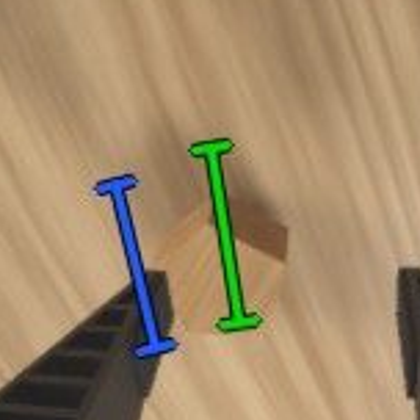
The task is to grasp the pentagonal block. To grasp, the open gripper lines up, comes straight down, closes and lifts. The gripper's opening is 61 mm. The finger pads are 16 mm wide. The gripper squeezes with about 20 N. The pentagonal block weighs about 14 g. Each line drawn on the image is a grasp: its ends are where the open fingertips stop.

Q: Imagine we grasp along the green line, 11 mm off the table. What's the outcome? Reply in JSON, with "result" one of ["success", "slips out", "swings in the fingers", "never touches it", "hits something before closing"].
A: {"result": "success"}
